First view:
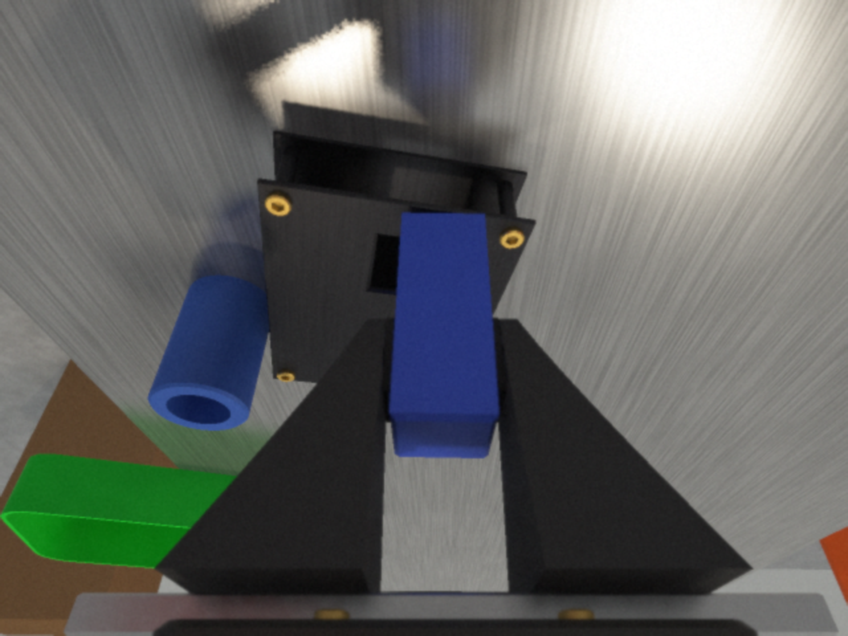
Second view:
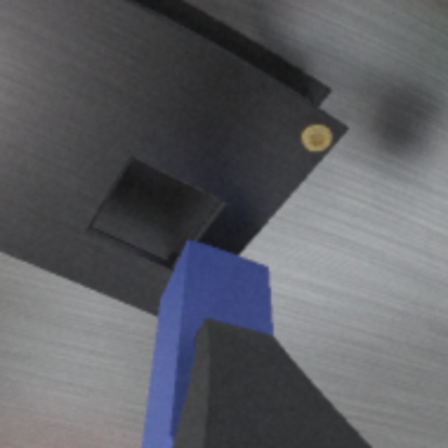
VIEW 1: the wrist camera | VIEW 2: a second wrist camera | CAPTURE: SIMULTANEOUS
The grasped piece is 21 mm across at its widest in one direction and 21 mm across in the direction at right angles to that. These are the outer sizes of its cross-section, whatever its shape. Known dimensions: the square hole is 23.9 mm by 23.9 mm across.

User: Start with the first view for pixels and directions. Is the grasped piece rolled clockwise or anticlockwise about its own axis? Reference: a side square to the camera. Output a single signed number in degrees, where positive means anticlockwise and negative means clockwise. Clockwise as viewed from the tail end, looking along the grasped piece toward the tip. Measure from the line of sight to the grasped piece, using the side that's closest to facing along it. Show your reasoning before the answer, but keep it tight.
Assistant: Across its tip, its midline runs from (407, 238) to (476, 239)
Square to the camera, that would run from (407, 239) to (476, 239)
So it's rolled about 2° clockwise
Final answer: -2
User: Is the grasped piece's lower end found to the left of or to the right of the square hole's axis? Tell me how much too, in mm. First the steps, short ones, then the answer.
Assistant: Tip at (442, 239), square hole at (412, 269)
Gap along the axis ≈ 6.6 mm
Pushed straight in, it lands at (441, 222)
Its miss has a component of 29.4 px to the right
Scale that way ≈ 3.42 px/mm
Offset = 29.4 / 3.42 = 8.6 mm
Final answer: Right, 8.6 mm
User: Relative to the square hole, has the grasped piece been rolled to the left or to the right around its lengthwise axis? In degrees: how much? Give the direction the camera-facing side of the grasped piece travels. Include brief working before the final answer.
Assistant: Across its tip, its midline runs from (407, 238) to (476, 239)
Matched to the square hole, that would run from (408, 234) to (475, 244)
So it's rolled about 10° to the left
Final answer: Left, 10 degrees
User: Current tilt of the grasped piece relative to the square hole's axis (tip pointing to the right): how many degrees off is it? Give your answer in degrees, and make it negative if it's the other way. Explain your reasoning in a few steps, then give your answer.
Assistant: Tip at (442, 239)
50 mm back along its center line: (442, 407)
If it were straight, that would be at (445, 403)
The difference has a component of 2.6 px to the left
At about 4.7 px/mm, that's 2.6 / 4.7 = 0.6 mm
Its tail end leans asin(0.6 / 50) = 1° that way, so its tip points to the right
Final answer: 1
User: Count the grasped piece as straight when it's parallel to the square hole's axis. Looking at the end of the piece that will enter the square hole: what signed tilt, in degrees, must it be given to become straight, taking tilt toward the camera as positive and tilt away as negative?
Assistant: -2°
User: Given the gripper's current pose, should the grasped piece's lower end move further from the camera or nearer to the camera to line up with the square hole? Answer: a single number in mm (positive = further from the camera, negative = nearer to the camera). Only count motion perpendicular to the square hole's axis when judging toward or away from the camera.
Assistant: 19.0
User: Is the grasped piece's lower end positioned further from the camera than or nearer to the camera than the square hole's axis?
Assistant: Nearer
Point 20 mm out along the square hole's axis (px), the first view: (410, 321)
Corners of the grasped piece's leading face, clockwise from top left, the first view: (406, 213), (479, 214), (473, 262), (408, 261)
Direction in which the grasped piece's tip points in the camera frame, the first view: [0.02, -0.81, 0.59]
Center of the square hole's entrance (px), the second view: (154, 216)
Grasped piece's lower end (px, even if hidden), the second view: (213, 279)
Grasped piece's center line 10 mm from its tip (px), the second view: (212, 306)
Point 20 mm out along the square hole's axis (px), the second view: (147, 270)
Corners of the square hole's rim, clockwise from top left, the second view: (133, 159), (221, 203), (172, 267), (90, 230)
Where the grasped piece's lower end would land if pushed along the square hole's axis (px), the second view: (213, 263)
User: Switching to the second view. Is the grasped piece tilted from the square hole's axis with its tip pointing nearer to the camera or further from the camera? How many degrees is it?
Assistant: Further, 1 degree
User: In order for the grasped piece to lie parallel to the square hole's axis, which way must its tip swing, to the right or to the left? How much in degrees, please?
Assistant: Left, 2 degrees
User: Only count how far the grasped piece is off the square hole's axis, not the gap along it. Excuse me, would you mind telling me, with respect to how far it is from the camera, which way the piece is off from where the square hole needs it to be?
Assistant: Too far from the camera
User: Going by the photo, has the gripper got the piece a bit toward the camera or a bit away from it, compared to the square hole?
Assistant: A bit away from the camera, 14.0 mm.
